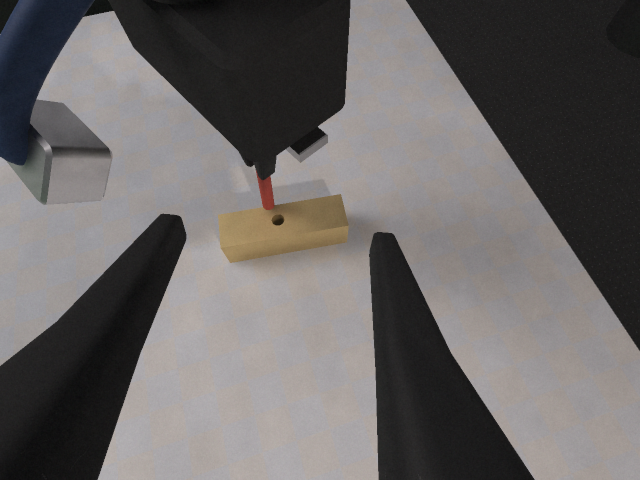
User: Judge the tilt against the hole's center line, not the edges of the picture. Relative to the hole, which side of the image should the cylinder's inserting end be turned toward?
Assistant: Right
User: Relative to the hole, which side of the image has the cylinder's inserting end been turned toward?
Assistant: Left
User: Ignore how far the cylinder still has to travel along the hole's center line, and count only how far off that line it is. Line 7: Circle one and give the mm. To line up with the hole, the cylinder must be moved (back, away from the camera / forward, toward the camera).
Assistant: Forward, toward the camera, 13.3 mm
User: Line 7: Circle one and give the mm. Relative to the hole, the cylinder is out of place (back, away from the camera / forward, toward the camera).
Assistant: Back, away from the camera, 13.3 mm
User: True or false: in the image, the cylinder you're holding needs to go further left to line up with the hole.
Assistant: False
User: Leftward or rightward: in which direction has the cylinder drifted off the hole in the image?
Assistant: Leftward
